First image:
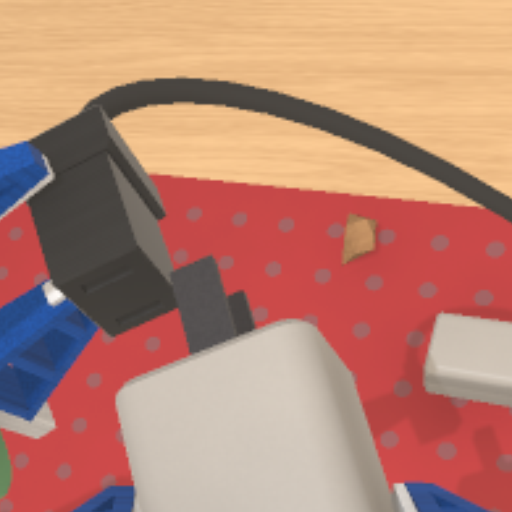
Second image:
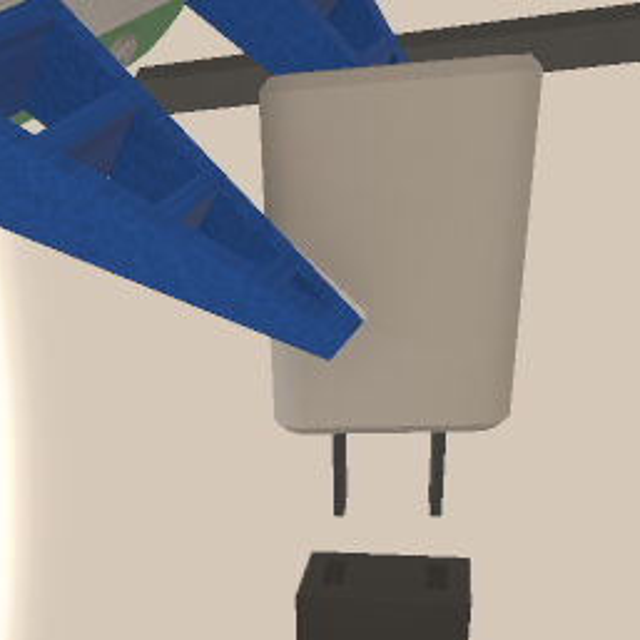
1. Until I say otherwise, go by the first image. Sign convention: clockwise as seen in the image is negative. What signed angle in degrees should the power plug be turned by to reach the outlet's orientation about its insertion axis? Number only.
-4
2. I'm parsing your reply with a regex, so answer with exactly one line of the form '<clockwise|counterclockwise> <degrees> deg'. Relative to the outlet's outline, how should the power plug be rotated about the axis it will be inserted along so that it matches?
clockwise 4 deg
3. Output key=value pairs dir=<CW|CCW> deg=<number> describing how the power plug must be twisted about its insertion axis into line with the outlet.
dir=CW deg=4
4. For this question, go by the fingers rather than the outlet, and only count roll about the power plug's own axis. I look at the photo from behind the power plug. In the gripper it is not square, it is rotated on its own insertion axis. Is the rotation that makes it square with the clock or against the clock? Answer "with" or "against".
with
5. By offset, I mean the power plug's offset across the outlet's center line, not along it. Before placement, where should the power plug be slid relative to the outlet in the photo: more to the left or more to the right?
It should be slid more to the left.
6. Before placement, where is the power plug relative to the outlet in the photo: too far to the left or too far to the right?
It's too far to the right.
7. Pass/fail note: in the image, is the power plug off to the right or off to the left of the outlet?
Off to the right
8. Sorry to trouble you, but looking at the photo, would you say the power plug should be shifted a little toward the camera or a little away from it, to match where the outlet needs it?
away
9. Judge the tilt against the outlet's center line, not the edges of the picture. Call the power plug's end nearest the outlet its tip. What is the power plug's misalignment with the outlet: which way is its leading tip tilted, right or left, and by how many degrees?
Right, 4 degrees
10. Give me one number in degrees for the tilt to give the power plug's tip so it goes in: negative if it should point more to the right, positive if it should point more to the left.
+4°
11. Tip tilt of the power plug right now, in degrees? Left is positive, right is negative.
-4°
